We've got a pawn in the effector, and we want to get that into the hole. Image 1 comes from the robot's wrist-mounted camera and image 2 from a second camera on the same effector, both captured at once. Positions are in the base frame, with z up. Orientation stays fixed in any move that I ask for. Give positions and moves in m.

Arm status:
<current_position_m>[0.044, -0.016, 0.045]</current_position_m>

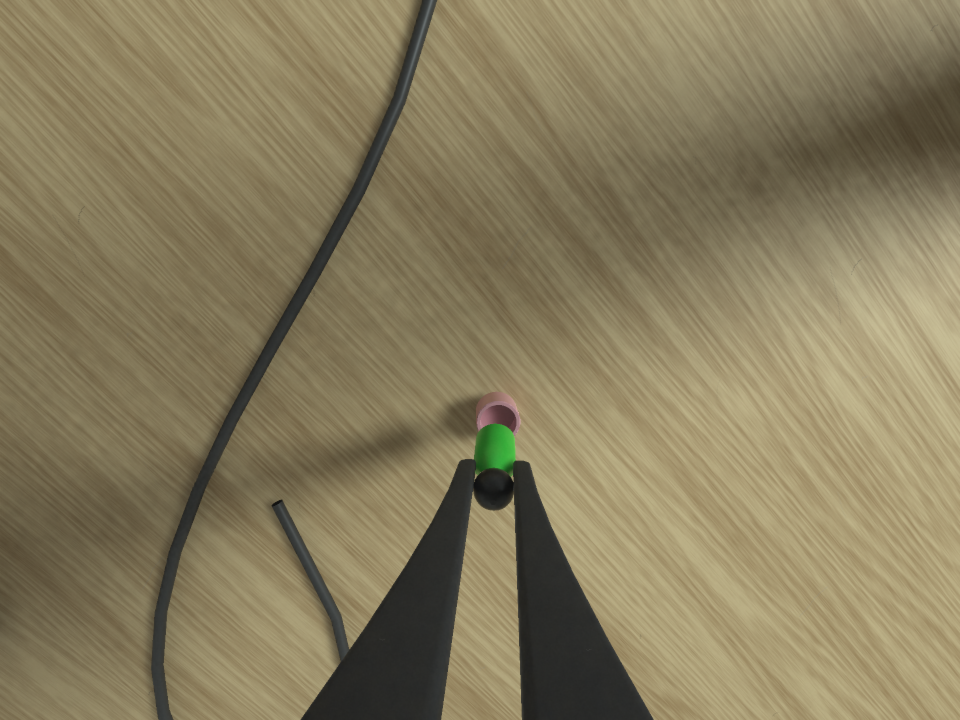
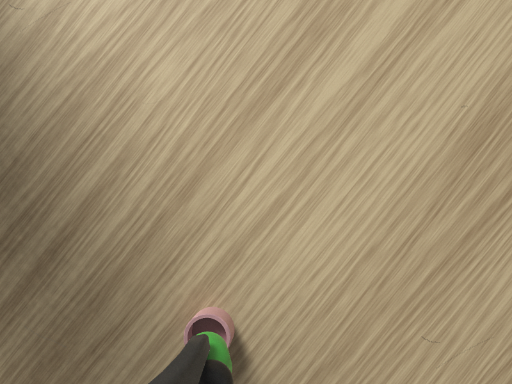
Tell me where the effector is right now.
[0.044, -0.016, 0.045]
